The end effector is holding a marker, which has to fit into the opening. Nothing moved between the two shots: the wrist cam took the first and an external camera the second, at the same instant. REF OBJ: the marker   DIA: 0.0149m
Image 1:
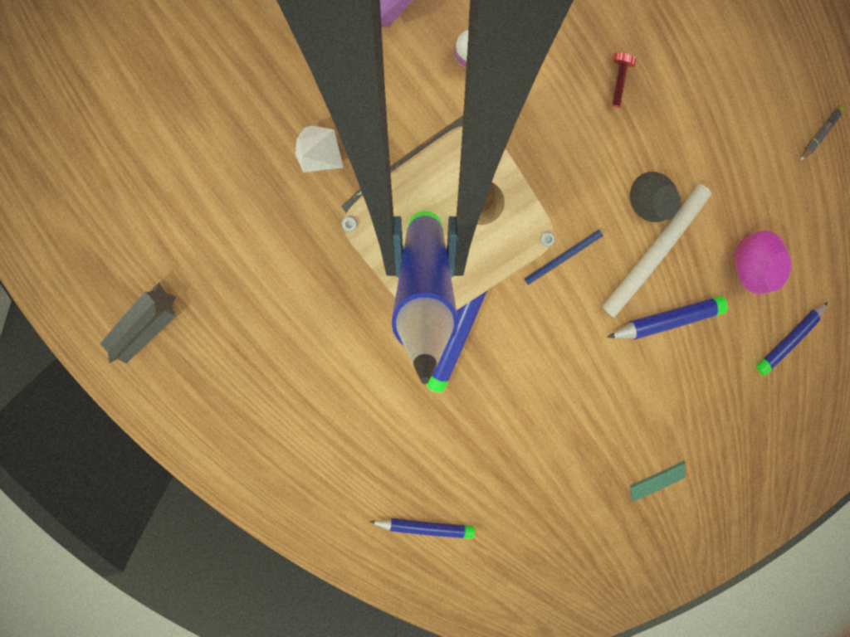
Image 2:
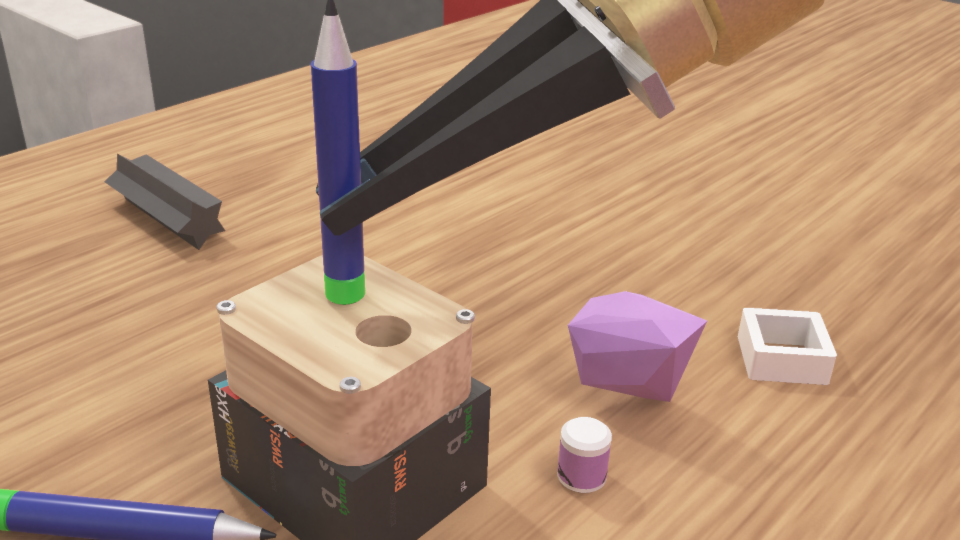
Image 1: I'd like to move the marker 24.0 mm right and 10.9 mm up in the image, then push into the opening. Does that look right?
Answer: Yes. It's already straight, so go ahead.
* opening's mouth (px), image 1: (481, 202)
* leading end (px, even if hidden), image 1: (425, 227)
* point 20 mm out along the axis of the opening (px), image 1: (488, 212)
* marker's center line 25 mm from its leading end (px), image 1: (425, 243)
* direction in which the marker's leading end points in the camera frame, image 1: [0.00, -0.45, 0.89]
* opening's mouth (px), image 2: (383, 330)
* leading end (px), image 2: (345, 295)
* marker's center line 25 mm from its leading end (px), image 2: (342, 236)
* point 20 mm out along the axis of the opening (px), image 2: (382, 282)
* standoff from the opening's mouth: 1.1 mm
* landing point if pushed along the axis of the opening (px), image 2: (345, 297)
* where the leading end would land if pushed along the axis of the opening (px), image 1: (425, 226)
